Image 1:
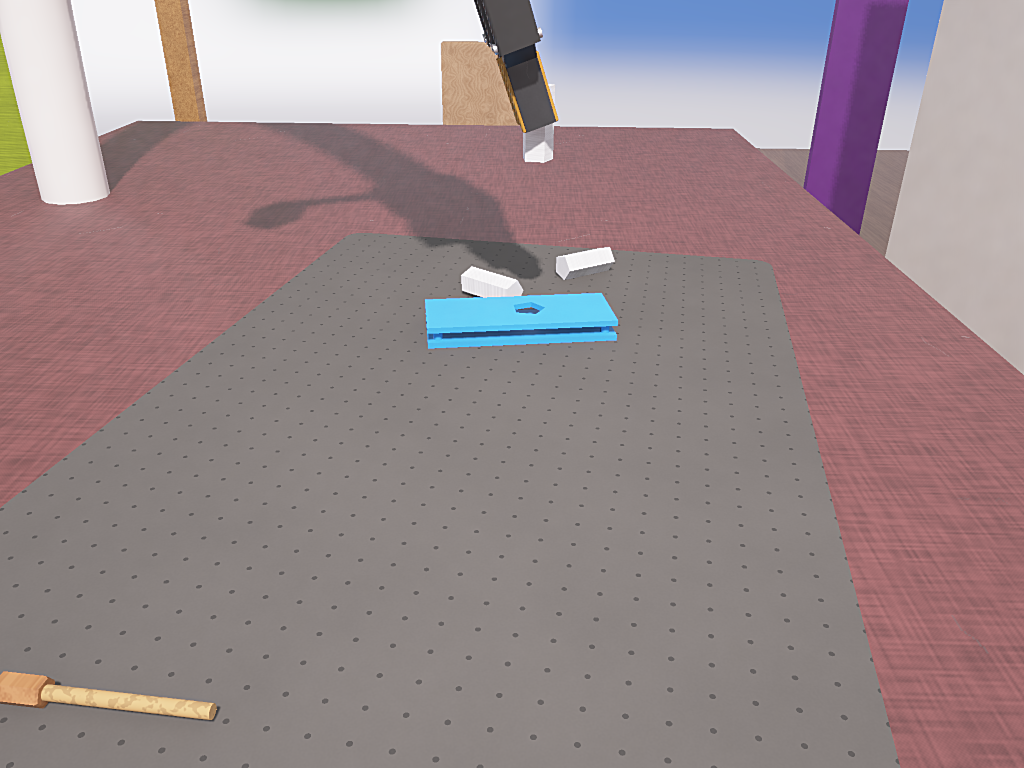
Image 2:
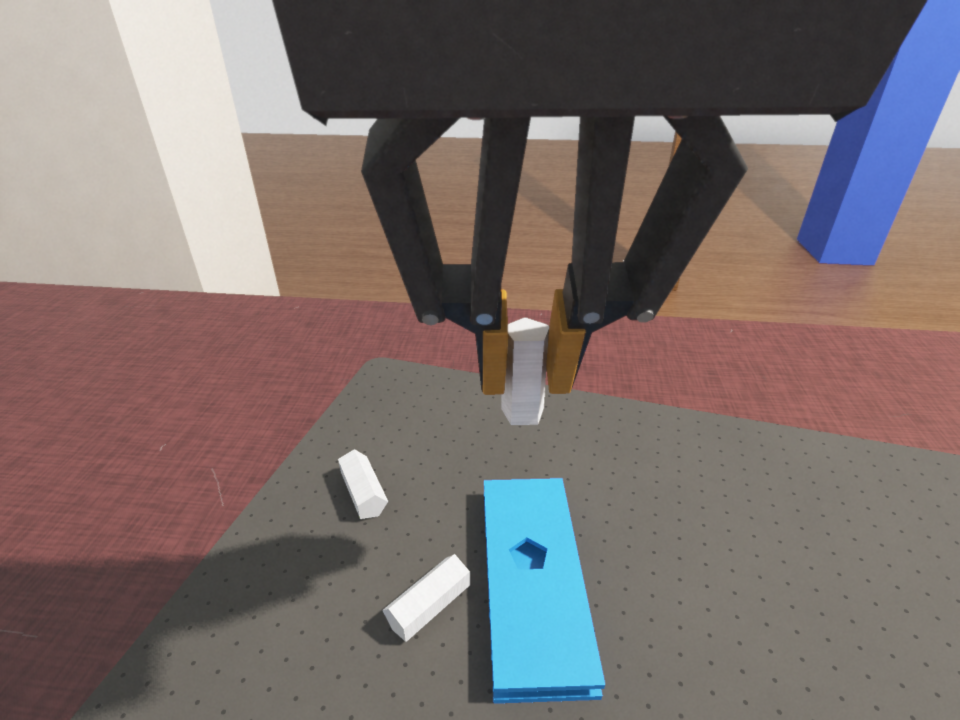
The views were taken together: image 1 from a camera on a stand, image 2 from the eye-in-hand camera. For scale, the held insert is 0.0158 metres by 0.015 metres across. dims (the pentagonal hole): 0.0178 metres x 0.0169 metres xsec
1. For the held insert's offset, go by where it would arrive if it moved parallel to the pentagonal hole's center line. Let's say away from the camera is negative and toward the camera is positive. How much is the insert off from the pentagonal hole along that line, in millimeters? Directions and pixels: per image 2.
-3 mm
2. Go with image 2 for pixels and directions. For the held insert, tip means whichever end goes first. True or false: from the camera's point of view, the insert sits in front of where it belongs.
False
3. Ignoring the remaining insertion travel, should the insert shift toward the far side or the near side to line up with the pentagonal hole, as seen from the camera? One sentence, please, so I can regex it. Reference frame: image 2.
It should shift toward the near side.
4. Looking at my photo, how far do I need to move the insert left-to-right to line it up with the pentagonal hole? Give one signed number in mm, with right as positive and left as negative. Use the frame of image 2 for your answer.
+6 mm
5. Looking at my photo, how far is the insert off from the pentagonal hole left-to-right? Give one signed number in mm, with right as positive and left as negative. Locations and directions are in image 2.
-6 mm
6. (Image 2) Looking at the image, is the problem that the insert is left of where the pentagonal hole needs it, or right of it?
It's left of it.
